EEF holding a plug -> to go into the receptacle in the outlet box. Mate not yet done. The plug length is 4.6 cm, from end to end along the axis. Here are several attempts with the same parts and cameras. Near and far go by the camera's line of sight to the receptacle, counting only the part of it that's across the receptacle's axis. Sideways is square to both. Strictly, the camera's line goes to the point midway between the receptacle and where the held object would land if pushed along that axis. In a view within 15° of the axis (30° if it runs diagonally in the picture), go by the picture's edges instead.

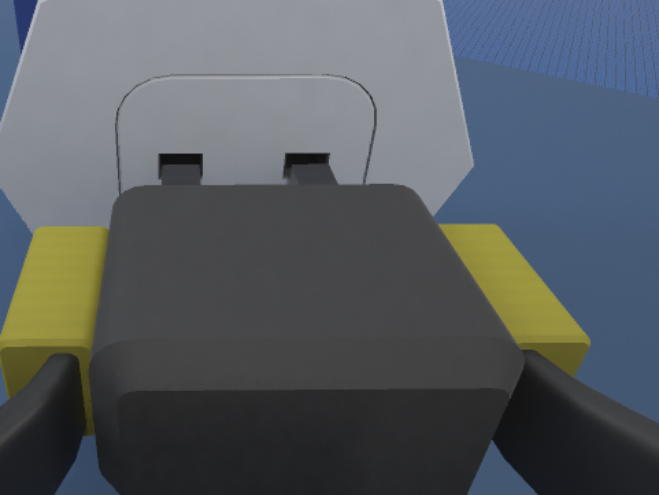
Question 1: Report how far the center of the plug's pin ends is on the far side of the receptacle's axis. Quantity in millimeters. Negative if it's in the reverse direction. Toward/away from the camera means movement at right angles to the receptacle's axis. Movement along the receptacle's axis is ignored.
0.0
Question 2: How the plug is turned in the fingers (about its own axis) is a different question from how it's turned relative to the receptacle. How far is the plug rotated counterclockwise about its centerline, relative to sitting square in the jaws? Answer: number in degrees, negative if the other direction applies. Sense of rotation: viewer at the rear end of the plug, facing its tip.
0
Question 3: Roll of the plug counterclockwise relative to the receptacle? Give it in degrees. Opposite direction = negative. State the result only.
0
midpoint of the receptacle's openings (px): [243, 166]
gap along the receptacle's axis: 1.8 mm

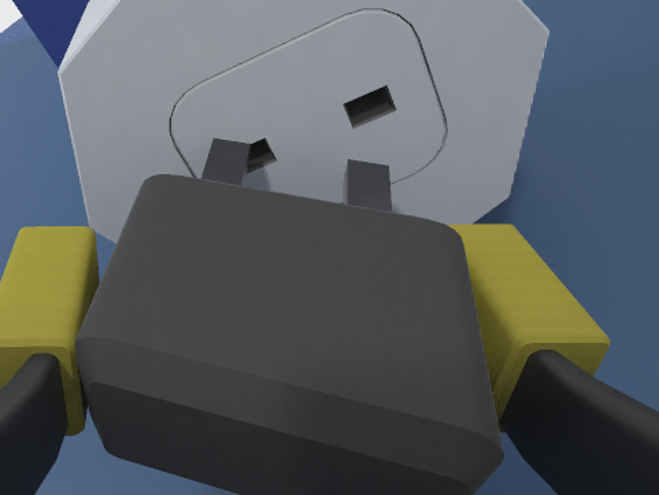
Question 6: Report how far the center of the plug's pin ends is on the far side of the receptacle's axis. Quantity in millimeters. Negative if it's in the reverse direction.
0.3
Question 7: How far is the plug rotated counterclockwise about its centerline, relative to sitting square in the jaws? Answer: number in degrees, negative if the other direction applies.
1
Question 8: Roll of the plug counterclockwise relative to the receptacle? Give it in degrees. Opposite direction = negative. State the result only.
-27
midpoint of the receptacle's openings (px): [309, 133]
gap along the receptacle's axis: 5.2 mm

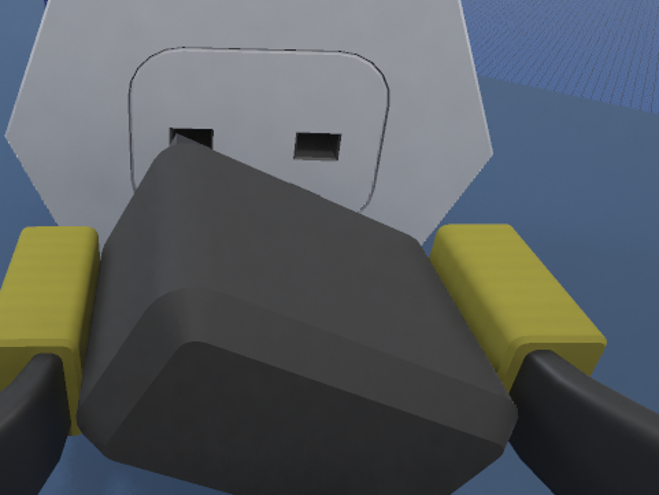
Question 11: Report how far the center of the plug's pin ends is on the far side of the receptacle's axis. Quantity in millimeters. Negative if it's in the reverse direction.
3.2
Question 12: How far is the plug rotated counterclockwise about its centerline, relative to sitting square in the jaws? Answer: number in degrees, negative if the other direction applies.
-27
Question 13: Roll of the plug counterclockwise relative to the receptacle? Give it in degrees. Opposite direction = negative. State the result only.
-27
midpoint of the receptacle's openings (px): [253, 144]
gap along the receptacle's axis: 3.8 mm

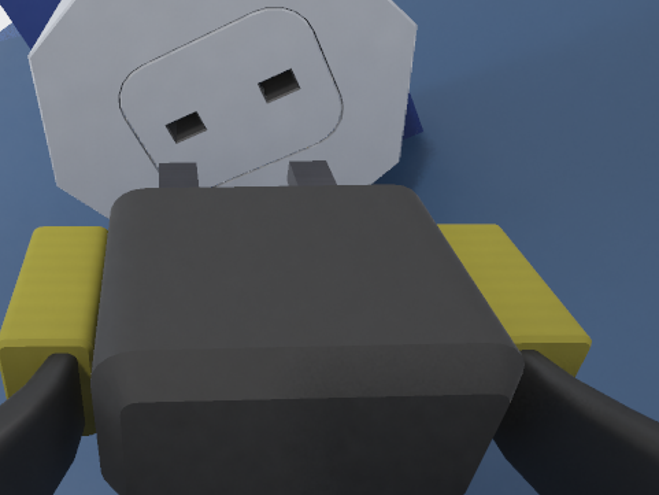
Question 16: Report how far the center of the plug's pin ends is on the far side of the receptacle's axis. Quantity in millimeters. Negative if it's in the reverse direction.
-2.0
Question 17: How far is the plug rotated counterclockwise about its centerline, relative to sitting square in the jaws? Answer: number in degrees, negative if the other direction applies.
0
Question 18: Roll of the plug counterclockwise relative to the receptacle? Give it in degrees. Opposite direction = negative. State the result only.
-27
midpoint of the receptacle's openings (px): [231, 107]
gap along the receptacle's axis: 25.9 mm

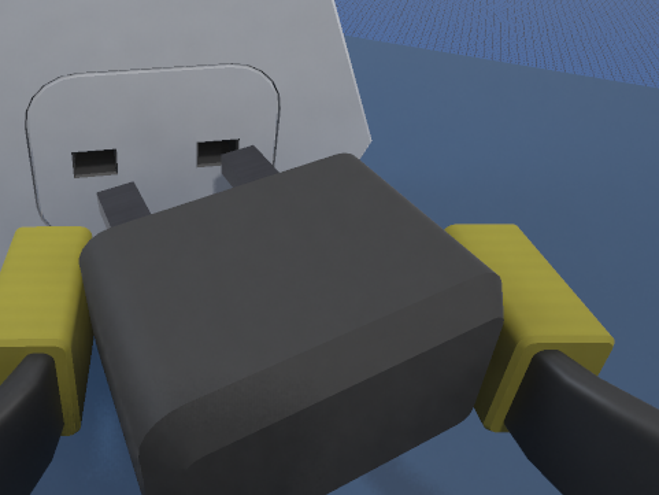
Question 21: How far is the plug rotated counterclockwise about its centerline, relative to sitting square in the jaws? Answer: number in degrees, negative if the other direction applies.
4
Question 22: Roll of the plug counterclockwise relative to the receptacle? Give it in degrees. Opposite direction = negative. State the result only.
5
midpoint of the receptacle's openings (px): [157, 158]
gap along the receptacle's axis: 5.9 mm

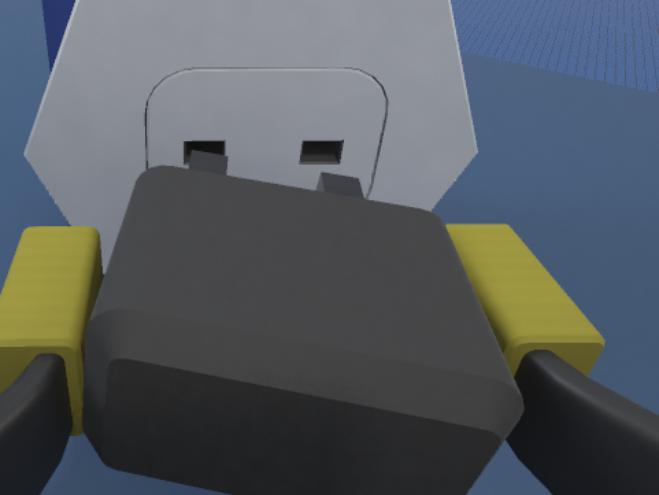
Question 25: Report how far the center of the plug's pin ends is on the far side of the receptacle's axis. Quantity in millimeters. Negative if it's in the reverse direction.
-2.0
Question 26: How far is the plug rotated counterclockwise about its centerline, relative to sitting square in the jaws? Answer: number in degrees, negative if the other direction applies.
-6
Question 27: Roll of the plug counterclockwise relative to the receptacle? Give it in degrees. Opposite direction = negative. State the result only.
-6
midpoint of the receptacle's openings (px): [262, 152]
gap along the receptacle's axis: 9.0 mm

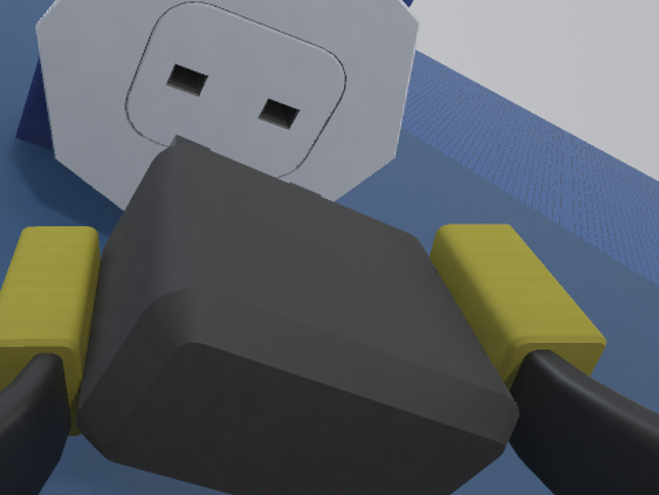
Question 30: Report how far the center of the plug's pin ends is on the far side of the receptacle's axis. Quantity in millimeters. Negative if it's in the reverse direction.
0.1
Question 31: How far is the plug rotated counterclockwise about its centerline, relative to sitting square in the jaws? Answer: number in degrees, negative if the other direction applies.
-26
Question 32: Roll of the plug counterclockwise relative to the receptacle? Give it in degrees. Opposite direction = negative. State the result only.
-5
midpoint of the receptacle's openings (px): [233, 97]
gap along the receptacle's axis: 28.8 mm
